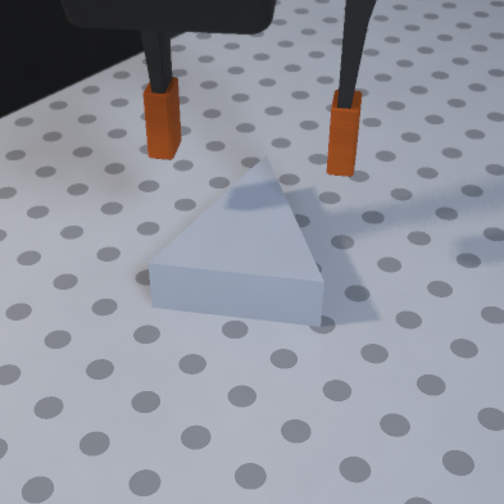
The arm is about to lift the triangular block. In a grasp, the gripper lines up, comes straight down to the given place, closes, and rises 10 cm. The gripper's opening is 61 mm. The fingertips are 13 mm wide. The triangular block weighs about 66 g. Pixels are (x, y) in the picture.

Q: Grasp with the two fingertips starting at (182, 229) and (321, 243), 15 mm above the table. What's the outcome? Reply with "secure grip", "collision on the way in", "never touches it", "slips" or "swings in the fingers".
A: secure grip
